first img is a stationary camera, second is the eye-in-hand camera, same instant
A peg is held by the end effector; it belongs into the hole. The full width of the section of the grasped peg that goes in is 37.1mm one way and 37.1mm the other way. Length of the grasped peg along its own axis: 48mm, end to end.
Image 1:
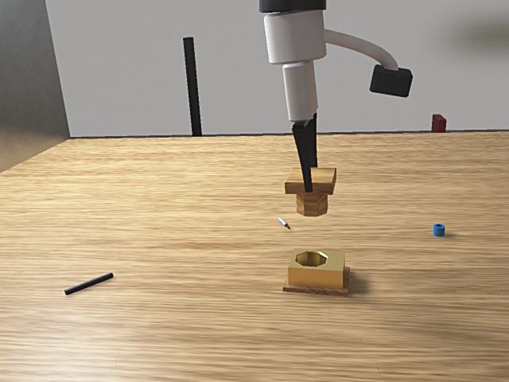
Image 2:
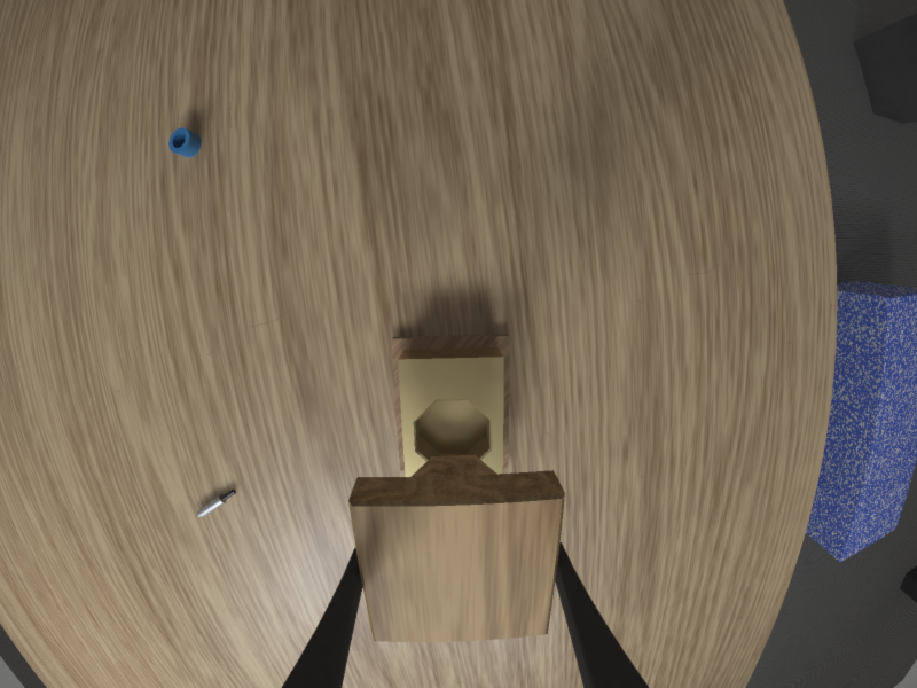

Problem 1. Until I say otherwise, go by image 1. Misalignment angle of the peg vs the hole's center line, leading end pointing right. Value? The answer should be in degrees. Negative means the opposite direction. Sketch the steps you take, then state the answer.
Leading end at (312, 211)
30 mm back along its center line: (311, 188)
If it were straight, that would be at (312, 188)
The difference has a component of 0.5 px left
At about 0.82 px/mm, that's 0.5 / 0.82 = 0.6 mm
Its tail end leans asin(0.6 / 30) = 1° that way, so its leading end points right
So: 1

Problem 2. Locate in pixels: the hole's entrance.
(311, 258)

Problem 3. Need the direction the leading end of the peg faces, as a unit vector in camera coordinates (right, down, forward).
[0.07, 0.93, 0.35]

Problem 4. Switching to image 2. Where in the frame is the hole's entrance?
(453, 436)

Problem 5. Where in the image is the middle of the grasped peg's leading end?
(454, 497)

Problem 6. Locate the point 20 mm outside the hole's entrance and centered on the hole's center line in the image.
(453, 452)

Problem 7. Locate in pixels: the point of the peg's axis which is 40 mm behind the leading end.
(458, 564)

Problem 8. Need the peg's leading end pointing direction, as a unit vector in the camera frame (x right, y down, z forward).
[-0.03, -0.19, 0.98]

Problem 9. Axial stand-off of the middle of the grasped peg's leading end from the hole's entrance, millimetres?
67.5 mm

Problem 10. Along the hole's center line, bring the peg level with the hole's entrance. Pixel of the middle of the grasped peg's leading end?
(453, 432)

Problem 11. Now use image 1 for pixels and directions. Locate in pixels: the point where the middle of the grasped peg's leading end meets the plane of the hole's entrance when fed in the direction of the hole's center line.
(312, 259)
